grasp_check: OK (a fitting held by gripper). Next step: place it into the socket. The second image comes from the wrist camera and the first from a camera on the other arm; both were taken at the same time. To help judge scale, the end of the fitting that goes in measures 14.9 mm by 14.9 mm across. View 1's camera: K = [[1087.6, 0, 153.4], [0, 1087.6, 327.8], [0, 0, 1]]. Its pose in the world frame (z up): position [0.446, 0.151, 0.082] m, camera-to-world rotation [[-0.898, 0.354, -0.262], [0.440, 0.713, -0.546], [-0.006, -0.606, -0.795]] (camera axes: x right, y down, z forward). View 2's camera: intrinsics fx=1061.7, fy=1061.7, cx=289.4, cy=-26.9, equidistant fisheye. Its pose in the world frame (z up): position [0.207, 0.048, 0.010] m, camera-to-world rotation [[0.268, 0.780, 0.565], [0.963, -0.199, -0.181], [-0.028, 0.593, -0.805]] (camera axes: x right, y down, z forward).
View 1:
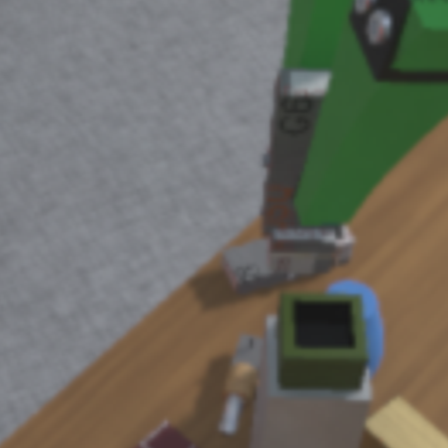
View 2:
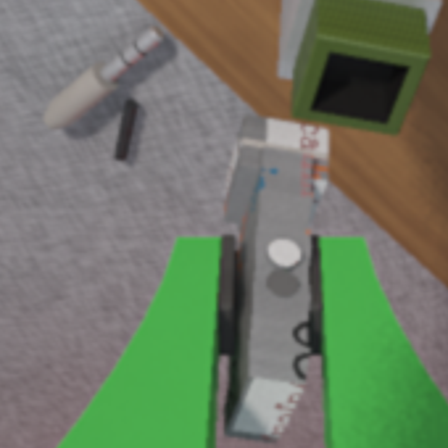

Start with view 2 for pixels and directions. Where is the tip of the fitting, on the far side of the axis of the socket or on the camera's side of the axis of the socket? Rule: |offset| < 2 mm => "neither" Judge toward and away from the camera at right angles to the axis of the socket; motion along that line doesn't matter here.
Far side

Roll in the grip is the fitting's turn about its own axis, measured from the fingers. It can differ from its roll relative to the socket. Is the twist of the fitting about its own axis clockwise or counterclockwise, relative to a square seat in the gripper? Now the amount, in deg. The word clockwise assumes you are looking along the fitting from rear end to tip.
13 deg clockwise

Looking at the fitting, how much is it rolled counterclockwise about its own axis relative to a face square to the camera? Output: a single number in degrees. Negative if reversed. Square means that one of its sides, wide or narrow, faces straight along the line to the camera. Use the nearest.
-11

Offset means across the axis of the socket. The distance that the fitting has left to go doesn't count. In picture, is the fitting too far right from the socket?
No

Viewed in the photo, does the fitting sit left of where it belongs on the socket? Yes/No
Yes

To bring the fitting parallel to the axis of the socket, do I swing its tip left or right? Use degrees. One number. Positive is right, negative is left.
0
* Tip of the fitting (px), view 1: (297,251)
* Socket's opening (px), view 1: (323,324)
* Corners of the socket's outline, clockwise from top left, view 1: (292,299), (351,301), (356,349), (294,347)
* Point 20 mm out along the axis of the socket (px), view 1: (333,272)
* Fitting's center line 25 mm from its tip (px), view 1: (308,179)
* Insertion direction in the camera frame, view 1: [0.01, 0.61, 0.80]
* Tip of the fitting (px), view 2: (276,148)
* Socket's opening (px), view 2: (359,89)
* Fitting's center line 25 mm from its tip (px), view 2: (271,258)
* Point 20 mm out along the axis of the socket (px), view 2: (361,168)
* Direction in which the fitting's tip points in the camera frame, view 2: [0.03, -0.59, 0.81]
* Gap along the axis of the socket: 12 mm
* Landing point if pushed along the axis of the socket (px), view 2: (279,103)
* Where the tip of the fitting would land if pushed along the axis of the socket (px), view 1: (293,281)

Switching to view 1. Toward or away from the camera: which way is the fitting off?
Away from the camera
